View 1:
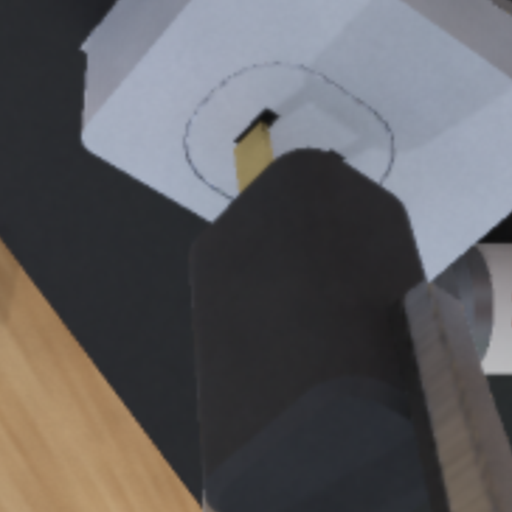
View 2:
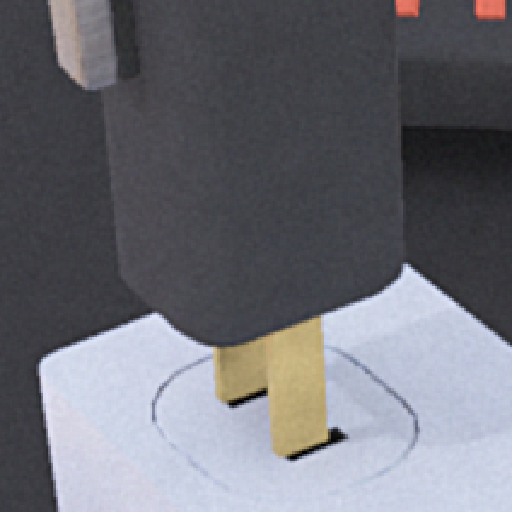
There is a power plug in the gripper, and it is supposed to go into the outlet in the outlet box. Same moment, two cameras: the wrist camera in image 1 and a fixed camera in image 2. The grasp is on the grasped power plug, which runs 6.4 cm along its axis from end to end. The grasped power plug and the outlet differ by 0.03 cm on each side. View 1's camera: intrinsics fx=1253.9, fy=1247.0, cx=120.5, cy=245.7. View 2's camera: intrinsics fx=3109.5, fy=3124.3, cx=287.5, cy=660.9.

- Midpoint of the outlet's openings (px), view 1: (289, 149)
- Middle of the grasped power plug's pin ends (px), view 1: (282, 157)
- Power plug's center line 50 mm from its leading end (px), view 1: (323, 393)
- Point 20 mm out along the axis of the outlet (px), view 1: (302, 231)
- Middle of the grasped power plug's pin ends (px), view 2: (271, 421)
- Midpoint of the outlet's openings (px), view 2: (283, 417)
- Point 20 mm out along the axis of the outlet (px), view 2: (271, 263)
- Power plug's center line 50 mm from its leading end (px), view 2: (245, 12)
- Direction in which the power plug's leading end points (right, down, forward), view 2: [0.05, 0.77, 0.63]
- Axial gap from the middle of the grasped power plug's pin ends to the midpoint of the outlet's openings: 0 mm
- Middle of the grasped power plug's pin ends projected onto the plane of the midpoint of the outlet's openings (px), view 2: (271, 422)
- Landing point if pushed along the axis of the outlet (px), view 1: (282, 156)
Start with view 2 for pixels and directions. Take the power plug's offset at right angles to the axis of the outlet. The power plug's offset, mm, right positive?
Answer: -1 mm
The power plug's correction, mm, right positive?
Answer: 1 mm
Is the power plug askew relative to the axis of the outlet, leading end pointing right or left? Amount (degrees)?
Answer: Left, 1°
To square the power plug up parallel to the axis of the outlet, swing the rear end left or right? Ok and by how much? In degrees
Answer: Left, 1°
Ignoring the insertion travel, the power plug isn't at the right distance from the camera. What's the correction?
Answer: Move it farther from the camera.
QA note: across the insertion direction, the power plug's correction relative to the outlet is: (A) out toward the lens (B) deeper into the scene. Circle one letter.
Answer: B
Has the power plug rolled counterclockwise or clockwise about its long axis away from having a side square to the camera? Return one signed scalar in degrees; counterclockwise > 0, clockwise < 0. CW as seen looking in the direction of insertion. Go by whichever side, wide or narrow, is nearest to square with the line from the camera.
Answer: 28
